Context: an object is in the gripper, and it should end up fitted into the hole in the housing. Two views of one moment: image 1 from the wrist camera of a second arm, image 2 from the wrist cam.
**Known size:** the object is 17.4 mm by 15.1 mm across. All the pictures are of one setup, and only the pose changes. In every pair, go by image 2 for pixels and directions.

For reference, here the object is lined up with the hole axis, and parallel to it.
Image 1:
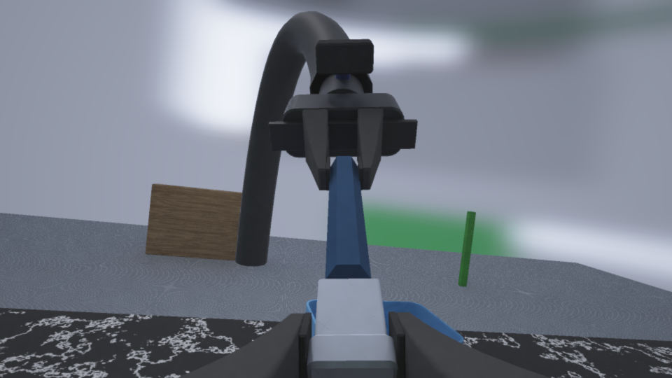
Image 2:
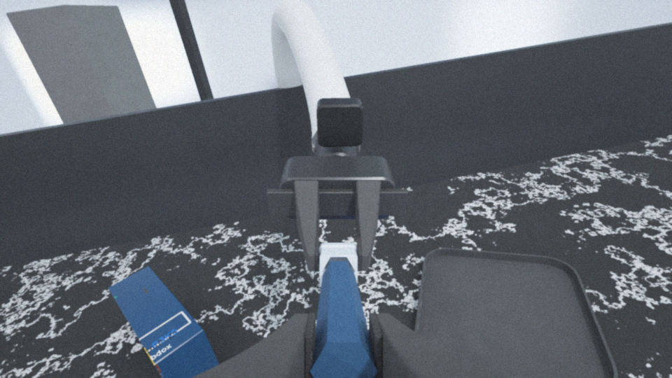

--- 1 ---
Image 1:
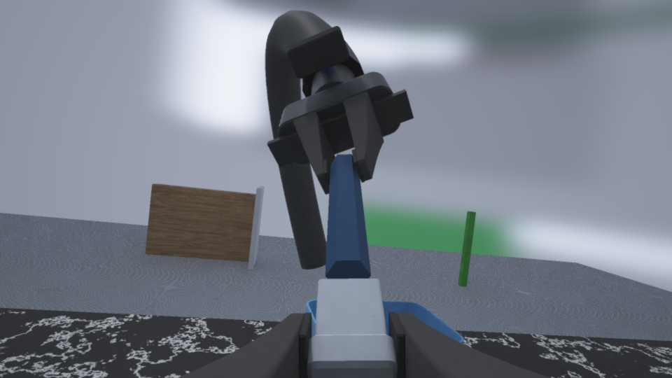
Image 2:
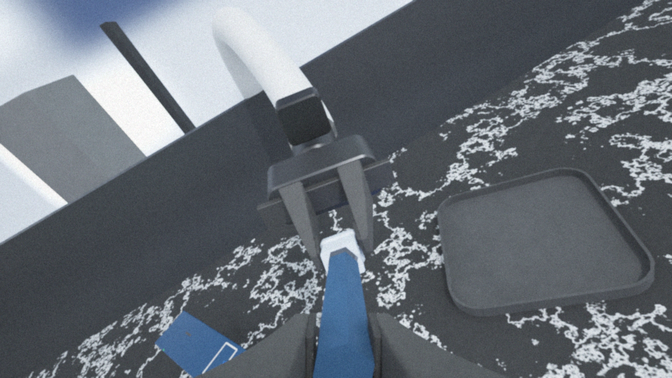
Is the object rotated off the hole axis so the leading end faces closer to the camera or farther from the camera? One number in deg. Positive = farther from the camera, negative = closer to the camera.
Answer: 0

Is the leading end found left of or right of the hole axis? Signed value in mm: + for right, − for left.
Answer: -0.1

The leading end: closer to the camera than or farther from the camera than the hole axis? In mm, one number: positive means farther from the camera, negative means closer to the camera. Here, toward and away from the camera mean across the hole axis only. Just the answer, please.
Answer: -0.3

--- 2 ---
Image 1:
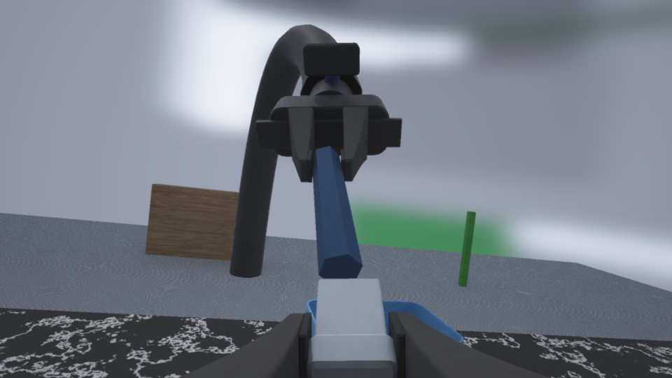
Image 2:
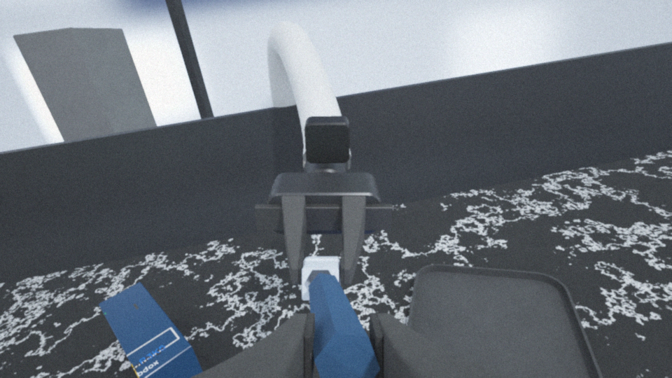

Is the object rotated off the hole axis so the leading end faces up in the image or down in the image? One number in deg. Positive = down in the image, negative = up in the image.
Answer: 2

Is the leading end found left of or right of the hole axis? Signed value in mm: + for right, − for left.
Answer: 2.8

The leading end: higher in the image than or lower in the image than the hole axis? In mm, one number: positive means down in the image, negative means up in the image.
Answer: -0.7

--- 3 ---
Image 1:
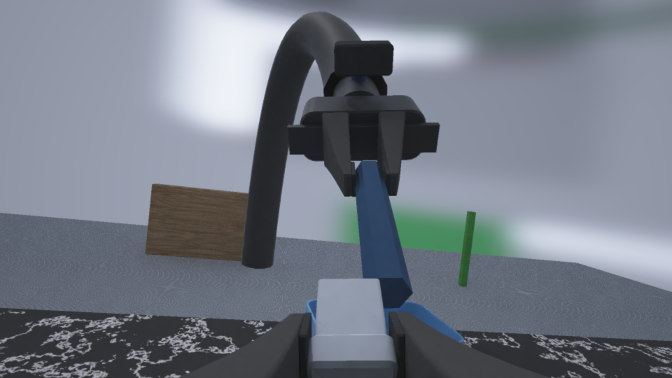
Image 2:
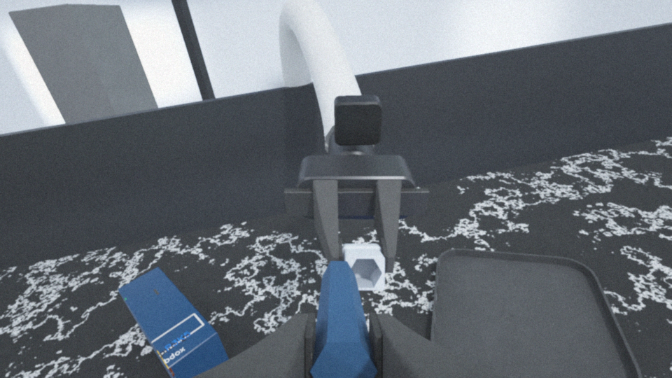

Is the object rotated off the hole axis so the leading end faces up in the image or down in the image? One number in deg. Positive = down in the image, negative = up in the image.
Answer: 0

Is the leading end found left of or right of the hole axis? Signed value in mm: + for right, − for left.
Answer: -14.3

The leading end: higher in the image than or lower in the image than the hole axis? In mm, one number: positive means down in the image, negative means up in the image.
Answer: 0.4

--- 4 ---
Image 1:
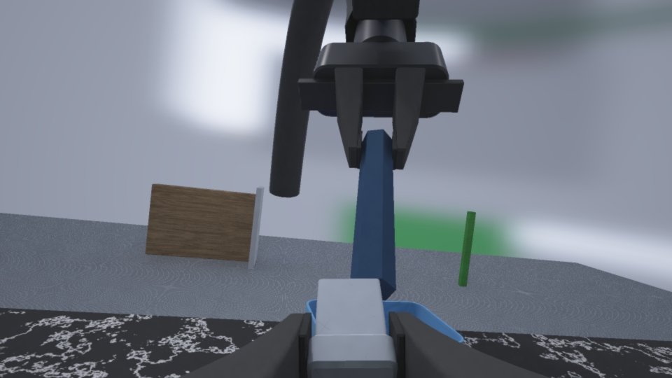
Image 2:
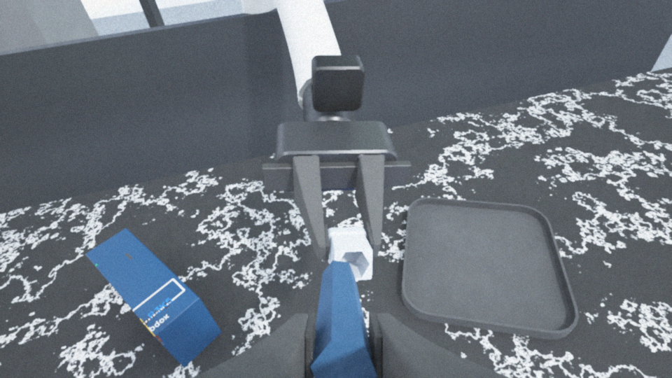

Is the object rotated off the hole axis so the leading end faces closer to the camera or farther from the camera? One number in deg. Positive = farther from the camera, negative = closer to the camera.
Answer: 14

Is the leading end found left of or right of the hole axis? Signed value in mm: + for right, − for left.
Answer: -9.2
